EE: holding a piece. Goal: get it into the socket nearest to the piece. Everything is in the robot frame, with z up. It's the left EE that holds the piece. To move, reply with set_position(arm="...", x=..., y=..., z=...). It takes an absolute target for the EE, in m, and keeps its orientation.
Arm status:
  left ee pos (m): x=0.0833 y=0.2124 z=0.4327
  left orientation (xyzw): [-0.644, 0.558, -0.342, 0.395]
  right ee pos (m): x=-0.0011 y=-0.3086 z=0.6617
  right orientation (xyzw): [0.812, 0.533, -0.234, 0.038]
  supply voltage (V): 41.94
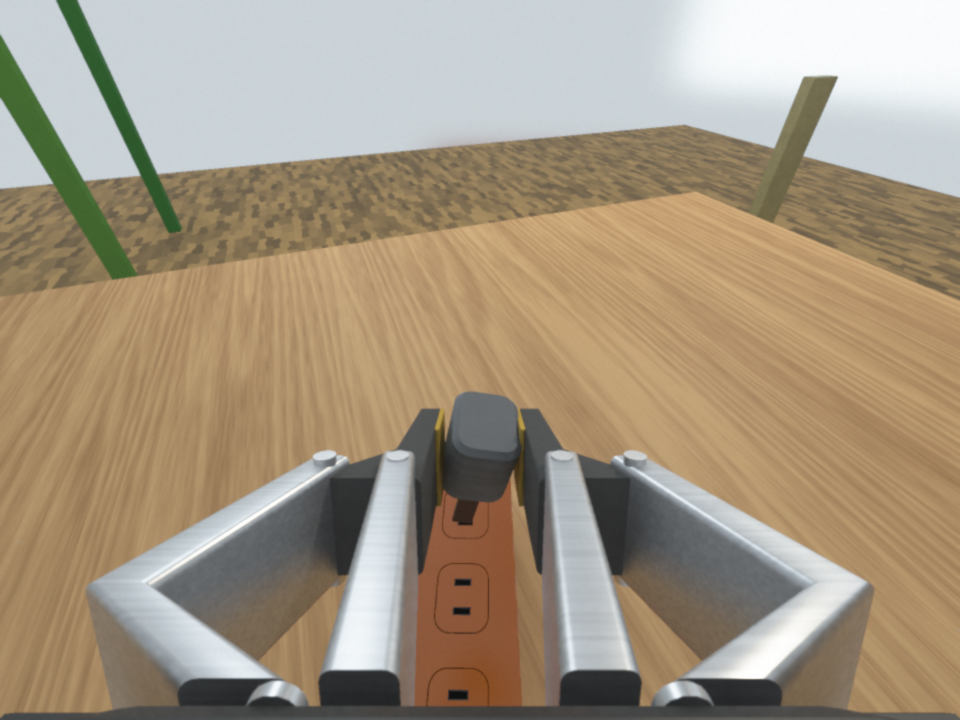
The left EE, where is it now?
x=0.0833 y=0.2124 z=0.4327

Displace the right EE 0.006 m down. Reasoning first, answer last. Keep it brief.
Now at x=-0.0011 y=-0.3086 z=0.6617
Move by x=0.0000 y=0.0000 z=-0.0060
x: -0.0011 + 0.0000 = -0.0011
y: -0.3086 + 0.0000 = -0.3086
z: 0.6617 - 0.0060 = 0.6557
Answer: set_position(arm="right", x=-0.0011, y=-0.3086, z=0.6557)
